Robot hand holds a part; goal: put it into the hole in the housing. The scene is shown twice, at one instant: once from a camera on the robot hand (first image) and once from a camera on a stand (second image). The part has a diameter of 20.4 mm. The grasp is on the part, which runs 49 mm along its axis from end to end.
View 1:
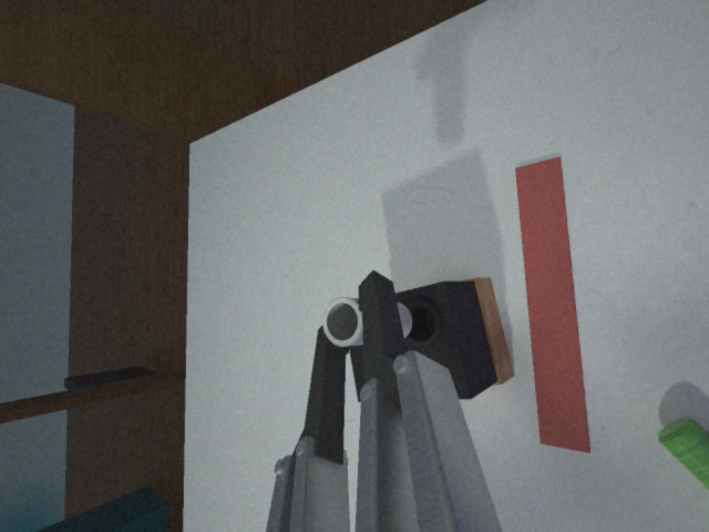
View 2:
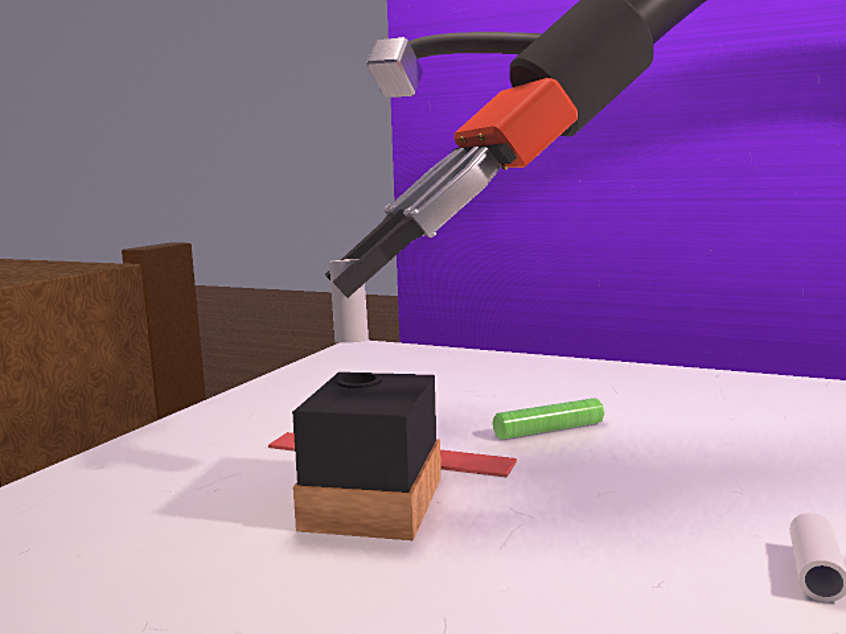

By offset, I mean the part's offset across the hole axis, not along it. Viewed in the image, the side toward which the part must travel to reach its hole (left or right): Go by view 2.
Right

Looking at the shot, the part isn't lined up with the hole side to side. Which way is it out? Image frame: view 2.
Left

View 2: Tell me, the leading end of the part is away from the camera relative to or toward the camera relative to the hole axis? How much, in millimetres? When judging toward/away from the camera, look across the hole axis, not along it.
Away, 0.4 mm

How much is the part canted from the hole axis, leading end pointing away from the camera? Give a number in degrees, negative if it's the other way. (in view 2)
-9

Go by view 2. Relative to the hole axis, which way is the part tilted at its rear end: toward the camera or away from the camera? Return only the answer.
Away
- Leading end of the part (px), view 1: (394, 321)
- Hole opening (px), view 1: (418, 323)
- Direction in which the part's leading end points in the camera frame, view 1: [0.53, 0.12, 0.84]
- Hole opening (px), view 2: (359, 378)
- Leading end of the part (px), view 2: (351, 341)
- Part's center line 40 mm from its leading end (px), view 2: (347, 275)
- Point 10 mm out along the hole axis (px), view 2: (358, 363)
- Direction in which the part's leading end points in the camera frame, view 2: [0.06, 1.00, 0.05]
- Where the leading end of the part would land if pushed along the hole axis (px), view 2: (353, 378)
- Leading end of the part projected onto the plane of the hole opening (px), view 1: (416, 318)
